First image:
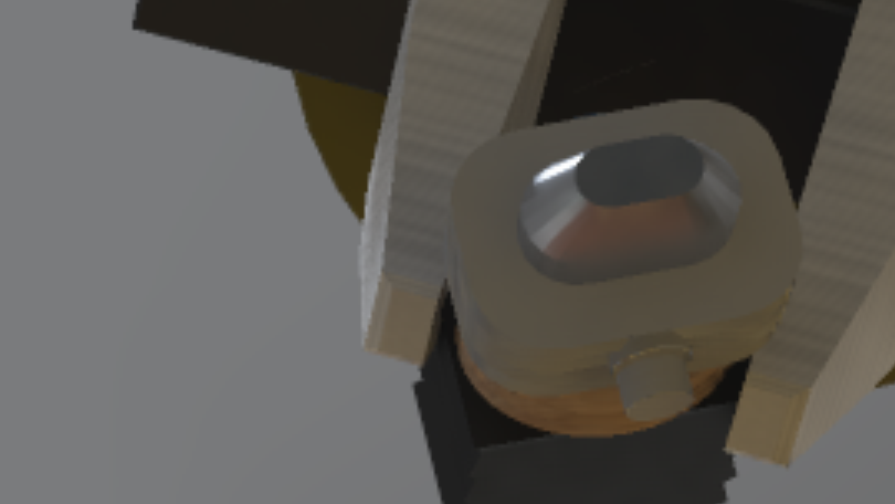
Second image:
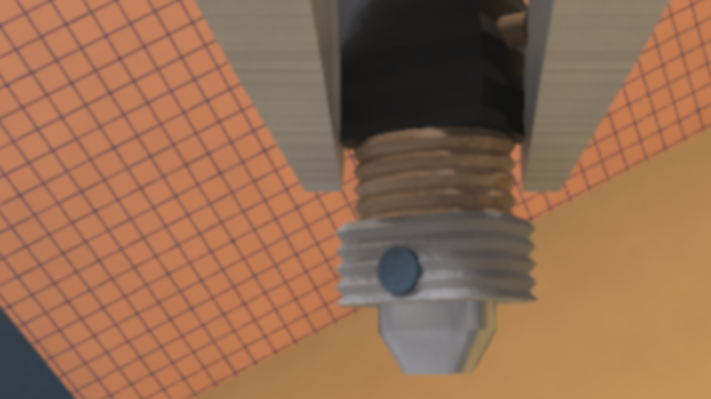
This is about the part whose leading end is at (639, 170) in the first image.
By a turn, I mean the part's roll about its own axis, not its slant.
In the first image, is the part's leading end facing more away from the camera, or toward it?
Toward

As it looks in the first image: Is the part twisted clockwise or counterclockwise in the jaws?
Counterclockwise

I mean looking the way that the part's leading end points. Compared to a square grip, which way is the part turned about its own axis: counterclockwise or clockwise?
Clockwise

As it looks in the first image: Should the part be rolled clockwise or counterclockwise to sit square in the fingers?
Clockwise
